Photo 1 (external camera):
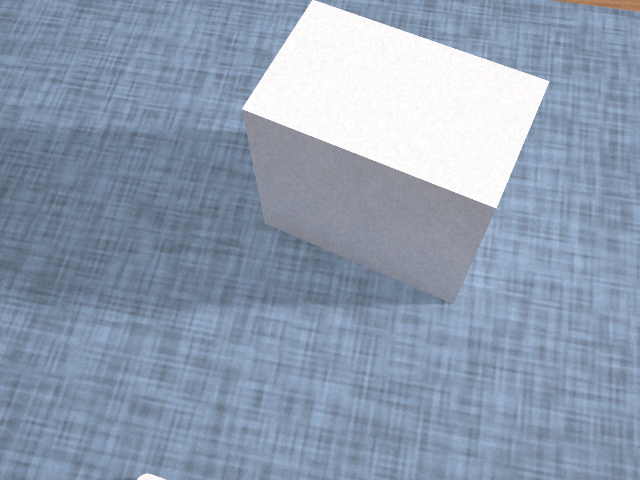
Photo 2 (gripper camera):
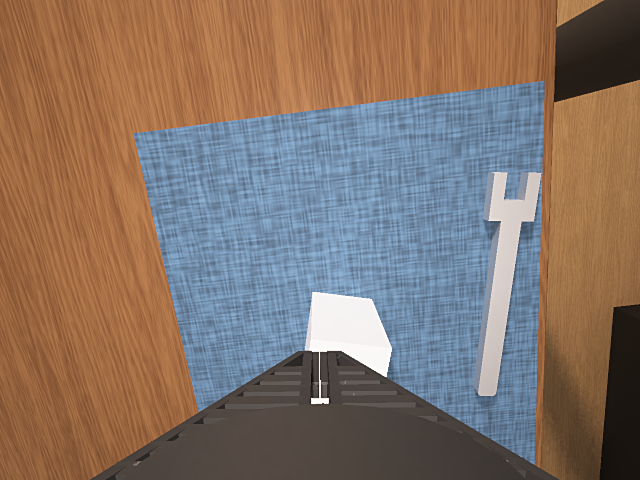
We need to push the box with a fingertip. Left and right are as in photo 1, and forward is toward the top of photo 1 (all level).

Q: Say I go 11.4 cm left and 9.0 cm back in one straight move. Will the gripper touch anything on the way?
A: No.
